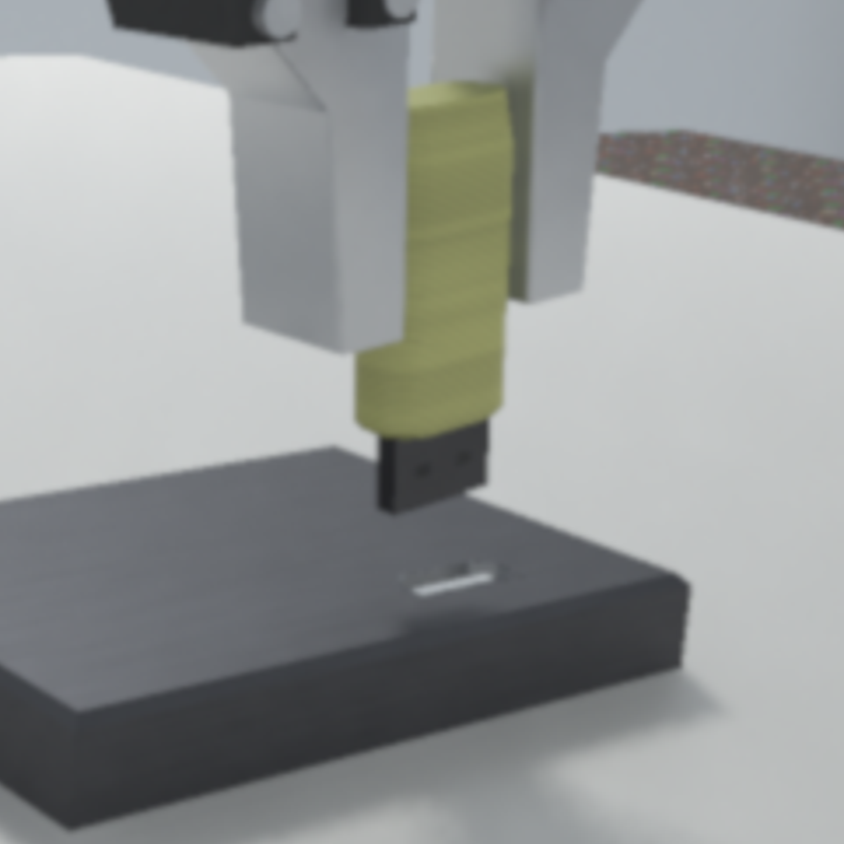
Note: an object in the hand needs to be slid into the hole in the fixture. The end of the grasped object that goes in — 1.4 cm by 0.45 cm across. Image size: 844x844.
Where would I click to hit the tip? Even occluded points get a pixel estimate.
(426, 496)
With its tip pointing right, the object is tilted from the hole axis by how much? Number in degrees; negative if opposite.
3
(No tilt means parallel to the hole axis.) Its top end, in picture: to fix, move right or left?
right
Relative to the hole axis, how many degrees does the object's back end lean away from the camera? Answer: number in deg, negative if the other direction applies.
-4
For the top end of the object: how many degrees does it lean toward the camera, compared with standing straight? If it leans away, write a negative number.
+4°
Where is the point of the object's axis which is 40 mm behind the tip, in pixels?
(436, 128)
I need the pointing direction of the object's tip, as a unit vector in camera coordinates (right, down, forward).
[0.05, 0.96, 0.28]
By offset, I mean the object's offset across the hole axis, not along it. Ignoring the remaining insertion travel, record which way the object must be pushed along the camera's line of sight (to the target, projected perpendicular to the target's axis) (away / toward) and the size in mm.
Away, 2.5 mm
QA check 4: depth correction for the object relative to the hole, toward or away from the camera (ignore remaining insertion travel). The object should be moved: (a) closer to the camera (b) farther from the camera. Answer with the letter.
b
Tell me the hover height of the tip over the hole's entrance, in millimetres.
9.5 mm
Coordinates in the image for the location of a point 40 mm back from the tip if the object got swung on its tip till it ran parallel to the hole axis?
(461, 124)
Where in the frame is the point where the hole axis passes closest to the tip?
(462, 493)
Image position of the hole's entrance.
(454, 576)
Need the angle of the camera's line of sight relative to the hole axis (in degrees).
71°
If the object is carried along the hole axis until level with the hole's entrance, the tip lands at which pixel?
(418, 580)
